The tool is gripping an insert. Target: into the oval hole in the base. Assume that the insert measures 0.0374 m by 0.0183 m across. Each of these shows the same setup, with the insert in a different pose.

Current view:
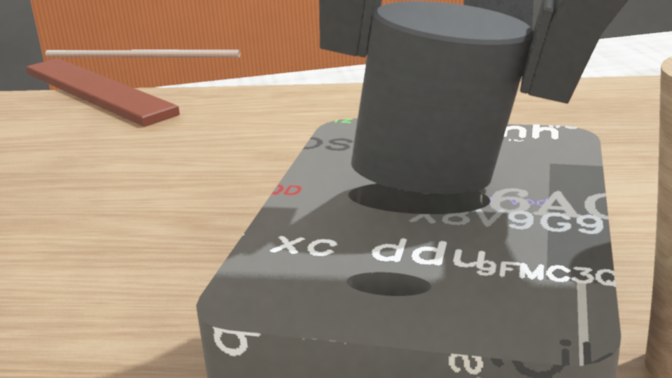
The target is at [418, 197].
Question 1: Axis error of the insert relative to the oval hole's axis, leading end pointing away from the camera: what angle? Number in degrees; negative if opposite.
13
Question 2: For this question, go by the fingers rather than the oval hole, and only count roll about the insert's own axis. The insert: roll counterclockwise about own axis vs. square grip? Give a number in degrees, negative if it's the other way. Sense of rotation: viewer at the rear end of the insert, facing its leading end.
12
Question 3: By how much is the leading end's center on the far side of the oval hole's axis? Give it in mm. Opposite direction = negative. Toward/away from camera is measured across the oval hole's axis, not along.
4
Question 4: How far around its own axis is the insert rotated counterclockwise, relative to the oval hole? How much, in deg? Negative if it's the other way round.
12
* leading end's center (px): [420, 173]
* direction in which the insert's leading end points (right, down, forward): [-0.11, 0.77, 0.63]

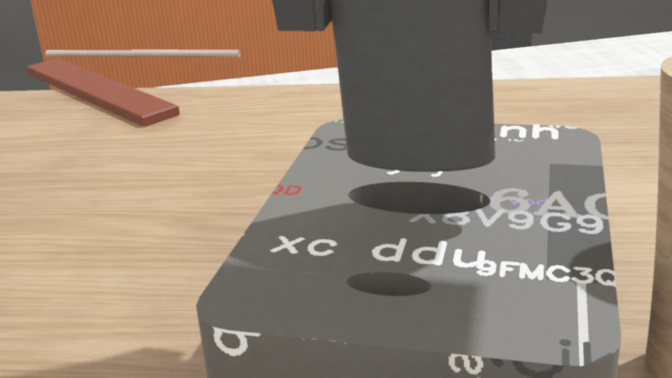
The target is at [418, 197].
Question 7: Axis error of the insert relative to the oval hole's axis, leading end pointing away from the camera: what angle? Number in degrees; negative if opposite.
-2
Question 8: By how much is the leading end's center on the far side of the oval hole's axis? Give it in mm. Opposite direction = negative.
-9
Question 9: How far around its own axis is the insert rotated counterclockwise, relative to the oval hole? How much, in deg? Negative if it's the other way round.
-8
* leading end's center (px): [419, 158]
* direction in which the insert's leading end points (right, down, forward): [0.11, 0.91, 0.40]

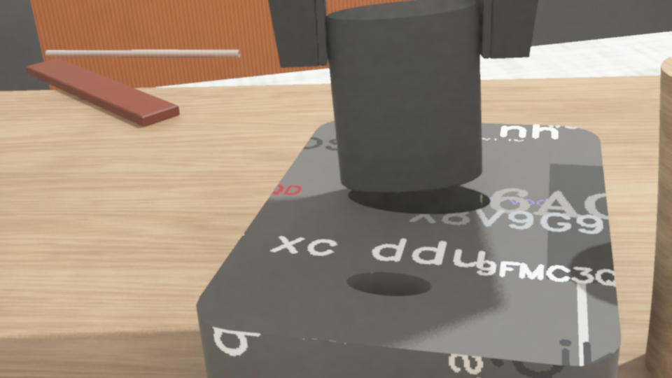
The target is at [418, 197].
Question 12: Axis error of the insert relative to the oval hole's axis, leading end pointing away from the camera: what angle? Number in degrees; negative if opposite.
0
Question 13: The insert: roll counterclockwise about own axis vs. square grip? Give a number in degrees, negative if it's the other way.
0
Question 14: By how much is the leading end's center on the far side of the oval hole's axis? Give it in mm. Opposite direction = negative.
2
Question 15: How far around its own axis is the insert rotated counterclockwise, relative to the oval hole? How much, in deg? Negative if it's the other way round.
13
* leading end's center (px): [411, 178]
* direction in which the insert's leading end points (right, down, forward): [0.09, 0.90, 0.42]

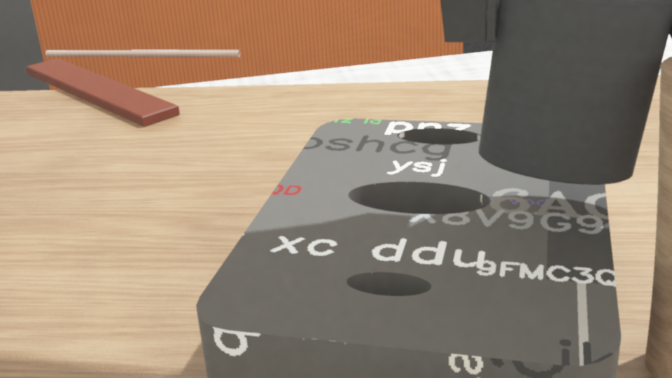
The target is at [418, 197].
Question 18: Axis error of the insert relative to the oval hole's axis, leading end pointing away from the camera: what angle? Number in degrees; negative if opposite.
5
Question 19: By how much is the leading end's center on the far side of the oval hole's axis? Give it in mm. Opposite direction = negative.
-2
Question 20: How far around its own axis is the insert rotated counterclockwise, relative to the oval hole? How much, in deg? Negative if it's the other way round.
0
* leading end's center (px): [553, 164]
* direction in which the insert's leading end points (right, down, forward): [-0.03, 0.85, 0.52]

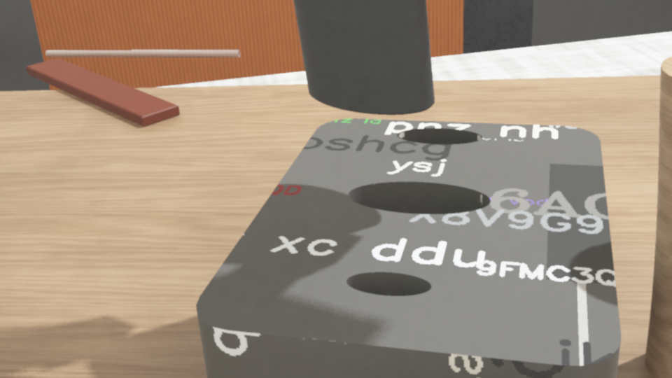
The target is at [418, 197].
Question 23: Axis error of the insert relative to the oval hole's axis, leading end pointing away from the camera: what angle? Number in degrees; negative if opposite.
3
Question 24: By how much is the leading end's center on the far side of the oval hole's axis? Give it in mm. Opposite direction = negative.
4
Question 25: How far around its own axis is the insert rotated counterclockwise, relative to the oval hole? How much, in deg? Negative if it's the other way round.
-24
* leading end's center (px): [369, 98]
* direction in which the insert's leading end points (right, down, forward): [0.14, 0.87, 0.48]

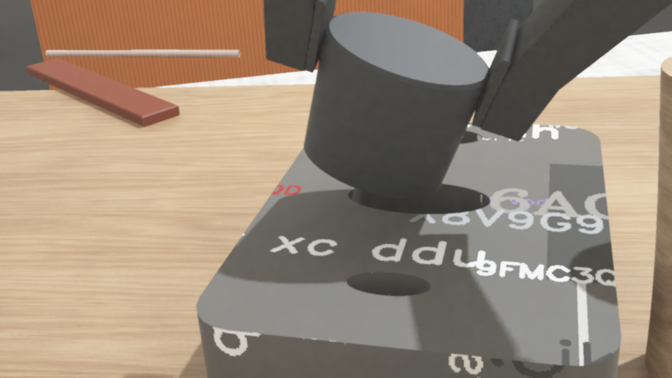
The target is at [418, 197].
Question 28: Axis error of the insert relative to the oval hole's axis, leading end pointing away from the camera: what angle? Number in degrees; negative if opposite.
31
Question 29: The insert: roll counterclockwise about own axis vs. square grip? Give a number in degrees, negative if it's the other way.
0
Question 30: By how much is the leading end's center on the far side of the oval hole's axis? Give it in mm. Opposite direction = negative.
2
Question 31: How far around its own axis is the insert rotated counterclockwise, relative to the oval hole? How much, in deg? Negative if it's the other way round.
-1
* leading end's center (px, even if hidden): [371, 165]
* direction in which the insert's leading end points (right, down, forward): [-0.14, 0.54, 0.83]
